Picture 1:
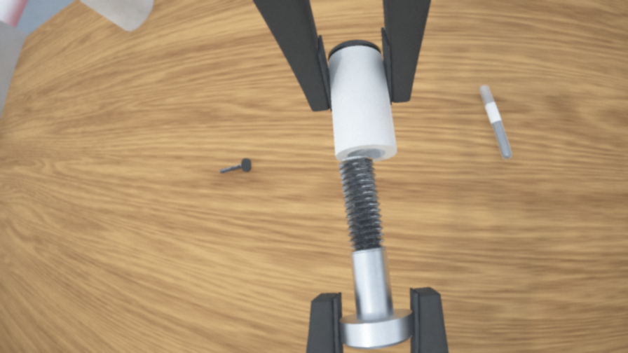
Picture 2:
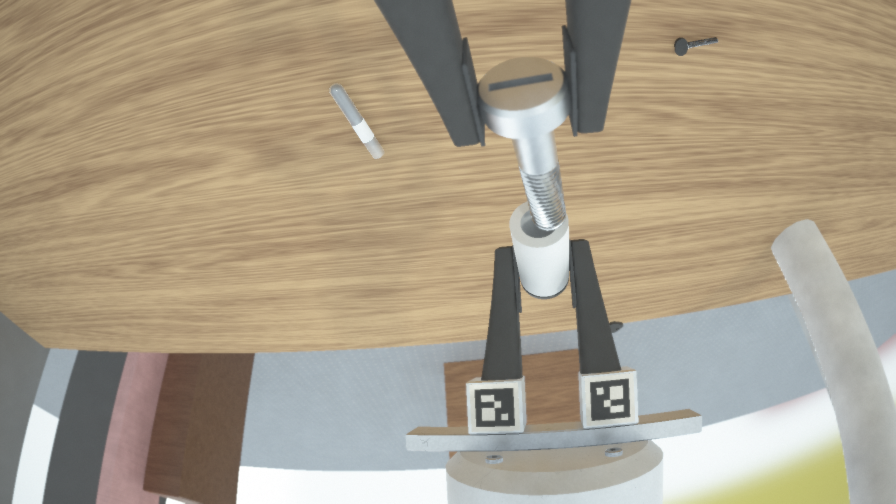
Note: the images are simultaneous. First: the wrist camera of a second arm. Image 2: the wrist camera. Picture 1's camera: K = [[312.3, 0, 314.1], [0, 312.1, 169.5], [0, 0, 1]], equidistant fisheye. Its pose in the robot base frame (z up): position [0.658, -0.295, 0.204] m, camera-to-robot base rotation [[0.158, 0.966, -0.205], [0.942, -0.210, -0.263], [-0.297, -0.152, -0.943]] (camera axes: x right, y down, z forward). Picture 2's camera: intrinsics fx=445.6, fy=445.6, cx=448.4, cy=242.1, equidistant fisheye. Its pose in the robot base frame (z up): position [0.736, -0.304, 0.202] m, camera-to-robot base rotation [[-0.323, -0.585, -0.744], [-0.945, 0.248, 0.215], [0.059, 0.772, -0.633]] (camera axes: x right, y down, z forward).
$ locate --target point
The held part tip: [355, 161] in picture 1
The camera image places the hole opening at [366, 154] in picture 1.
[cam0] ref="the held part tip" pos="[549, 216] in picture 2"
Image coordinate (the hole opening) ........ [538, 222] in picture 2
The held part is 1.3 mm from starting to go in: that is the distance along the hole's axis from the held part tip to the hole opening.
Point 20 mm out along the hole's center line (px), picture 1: [372, 228]
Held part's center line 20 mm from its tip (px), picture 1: [365, 233]
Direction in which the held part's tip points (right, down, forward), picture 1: [-0.10, -0.95, 0.30]
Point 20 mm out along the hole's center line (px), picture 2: [533, 175]
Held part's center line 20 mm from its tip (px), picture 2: [540, 171]
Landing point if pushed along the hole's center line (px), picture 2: [549, 219]
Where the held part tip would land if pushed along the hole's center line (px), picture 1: [355, 156]

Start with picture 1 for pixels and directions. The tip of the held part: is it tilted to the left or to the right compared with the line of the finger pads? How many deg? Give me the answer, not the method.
4.2° left

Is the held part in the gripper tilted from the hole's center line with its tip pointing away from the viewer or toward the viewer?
Away

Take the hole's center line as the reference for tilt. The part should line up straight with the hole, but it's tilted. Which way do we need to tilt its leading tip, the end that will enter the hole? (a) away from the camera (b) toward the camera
b

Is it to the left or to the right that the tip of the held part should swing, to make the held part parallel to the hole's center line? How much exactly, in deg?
3.3° right

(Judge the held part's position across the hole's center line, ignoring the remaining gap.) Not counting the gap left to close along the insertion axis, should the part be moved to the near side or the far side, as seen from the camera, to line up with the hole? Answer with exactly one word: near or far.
near

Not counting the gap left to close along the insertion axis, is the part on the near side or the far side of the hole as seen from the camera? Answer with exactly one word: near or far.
far

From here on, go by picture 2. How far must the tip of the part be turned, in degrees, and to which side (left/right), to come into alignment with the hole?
3.3 degrees, left

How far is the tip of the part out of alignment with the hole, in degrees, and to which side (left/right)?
3.3 degrees, right
